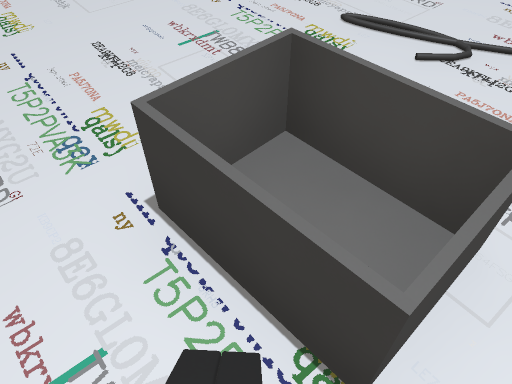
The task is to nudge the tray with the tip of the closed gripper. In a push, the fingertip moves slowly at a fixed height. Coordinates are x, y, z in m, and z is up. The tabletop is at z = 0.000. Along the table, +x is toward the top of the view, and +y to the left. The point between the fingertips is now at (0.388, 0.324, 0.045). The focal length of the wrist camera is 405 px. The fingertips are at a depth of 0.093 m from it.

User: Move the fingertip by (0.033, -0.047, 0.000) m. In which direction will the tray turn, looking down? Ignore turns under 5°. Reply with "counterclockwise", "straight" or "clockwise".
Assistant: counterclockwise

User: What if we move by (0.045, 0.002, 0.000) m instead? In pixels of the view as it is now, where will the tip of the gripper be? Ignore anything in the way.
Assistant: (222, 223)
